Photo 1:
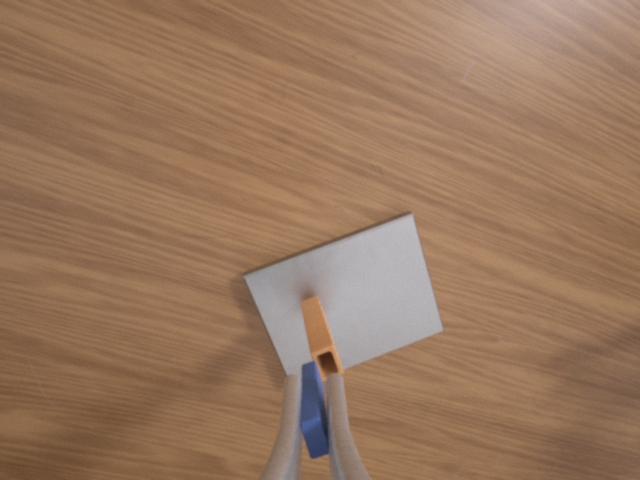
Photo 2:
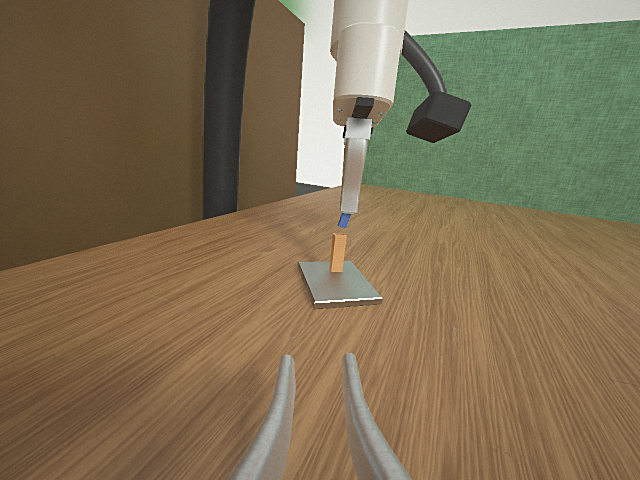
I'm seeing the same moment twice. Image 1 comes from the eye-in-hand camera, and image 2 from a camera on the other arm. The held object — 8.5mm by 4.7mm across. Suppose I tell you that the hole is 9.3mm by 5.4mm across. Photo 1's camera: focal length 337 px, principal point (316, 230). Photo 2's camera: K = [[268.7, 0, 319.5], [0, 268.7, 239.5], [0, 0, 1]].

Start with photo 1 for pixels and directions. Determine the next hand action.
Swing the held object's rear end 3° to the right and 14° away from the viewer, pivoting on its tip. Turn it 2° anticlockwise, as seen from its rear end. Move the held object 5.6 mm to the right and 2.2 mm away from the viewer. Then guide it straight in.
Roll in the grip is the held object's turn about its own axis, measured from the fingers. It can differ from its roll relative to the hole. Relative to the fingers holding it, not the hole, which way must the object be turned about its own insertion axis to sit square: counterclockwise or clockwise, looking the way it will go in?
Clockwise
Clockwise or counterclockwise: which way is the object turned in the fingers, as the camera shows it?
counterclockwise
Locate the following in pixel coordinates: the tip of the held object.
(312, 375)
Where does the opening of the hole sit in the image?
(327, 364)
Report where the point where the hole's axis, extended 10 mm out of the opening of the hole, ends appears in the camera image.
(333, 384)
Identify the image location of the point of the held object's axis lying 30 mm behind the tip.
(315, 434)
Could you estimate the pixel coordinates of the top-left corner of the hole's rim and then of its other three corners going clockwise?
(315, 356), (331, 350), (339, 372), (324, 378)
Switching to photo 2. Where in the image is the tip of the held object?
(341, 226)
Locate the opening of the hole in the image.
(339, 234)
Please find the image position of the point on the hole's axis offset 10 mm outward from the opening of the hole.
(340, 224)
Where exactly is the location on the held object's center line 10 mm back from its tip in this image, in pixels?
(345, 217)
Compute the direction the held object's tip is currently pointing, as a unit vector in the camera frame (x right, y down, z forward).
[-0.32, 0.92, 0.24]
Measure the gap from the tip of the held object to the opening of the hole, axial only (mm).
6.1 mm
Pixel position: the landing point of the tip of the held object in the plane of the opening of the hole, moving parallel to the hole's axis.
(340, 232)
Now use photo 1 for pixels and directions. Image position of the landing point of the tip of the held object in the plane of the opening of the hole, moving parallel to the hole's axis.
(310, 363)
